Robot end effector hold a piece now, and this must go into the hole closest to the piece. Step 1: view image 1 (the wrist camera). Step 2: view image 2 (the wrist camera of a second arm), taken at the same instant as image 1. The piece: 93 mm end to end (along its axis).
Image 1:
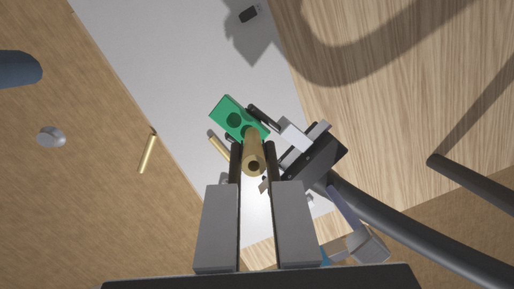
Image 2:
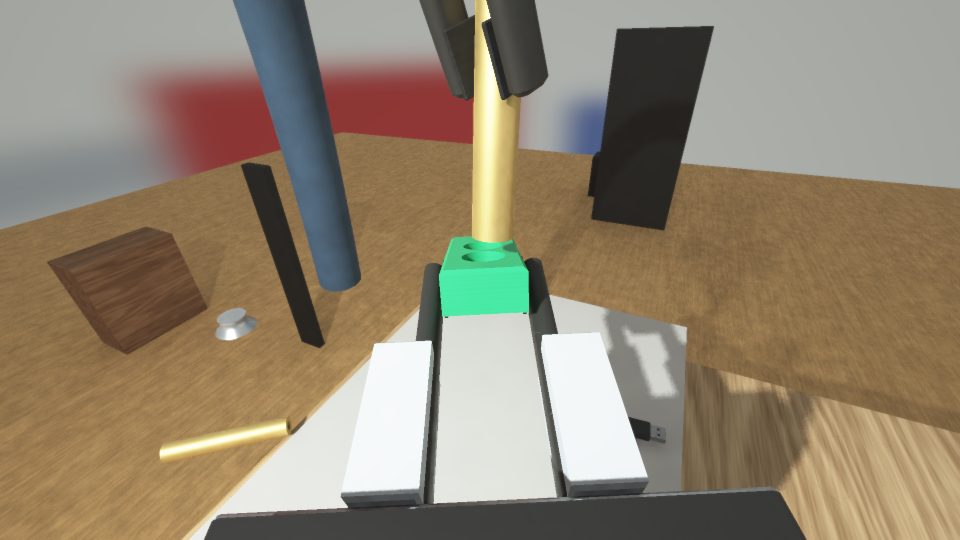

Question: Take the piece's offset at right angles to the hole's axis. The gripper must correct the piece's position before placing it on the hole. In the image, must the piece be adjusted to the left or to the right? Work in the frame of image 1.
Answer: To the left
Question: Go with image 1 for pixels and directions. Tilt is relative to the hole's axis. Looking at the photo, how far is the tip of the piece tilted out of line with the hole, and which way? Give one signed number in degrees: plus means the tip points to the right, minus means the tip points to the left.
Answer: -7°
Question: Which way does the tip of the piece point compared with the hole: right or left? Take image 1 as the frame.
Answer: Left
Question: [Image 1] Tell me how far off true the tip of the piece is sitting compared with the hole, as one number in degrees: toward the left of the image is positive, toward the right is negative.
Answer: 7°
